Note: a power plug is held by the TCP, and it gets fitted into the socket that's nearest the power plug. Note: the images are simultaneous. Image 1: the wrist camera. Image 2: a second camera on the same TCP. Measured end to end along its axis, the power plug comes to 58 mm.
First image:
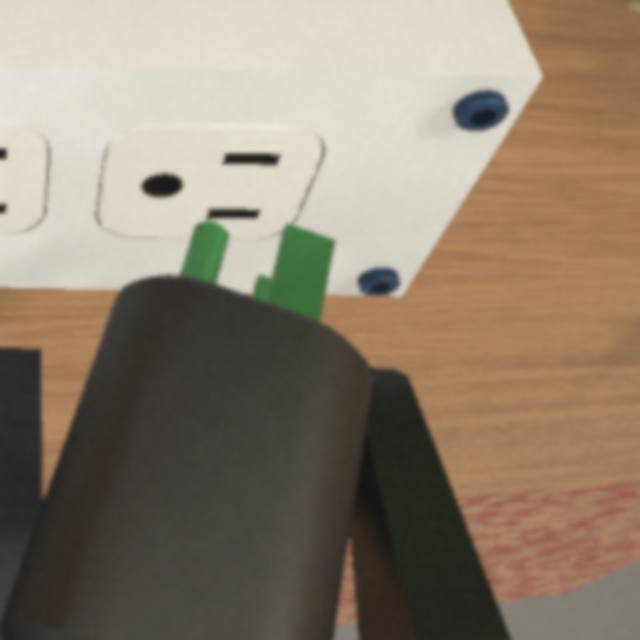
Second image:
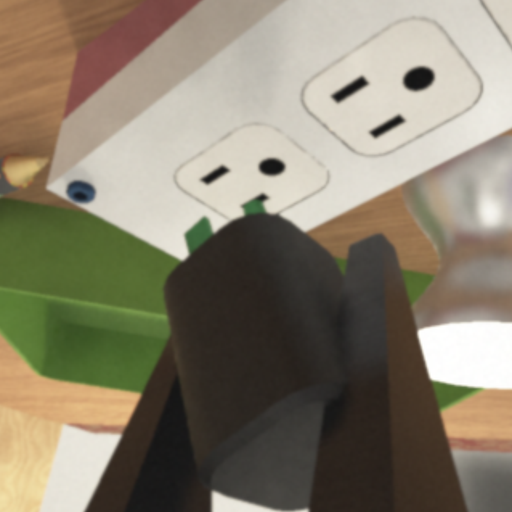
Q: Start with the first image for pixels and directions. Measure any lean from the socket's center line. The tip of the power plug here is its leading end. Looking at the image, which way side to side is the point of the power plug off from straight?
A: Right
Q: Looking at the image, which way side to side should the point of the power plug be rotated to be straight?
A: Left
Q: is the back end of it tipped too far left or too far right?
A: left
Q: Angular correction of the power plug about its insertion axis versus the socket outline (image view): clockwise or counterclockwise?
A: counterclockwise
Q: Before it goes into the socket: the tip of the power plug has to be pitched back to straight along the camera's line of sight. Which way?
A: Toward the lens
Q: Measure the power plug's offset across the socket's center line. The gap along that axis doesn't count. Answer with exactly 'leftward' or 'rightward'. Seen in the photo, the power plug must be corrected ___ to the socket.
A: leftward
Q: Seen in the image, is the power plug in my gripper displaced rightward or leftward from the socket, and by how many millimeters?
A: Rightward, 5.4 mm
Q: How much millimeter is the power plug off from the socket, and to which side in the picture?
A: 5.4 mm to the right
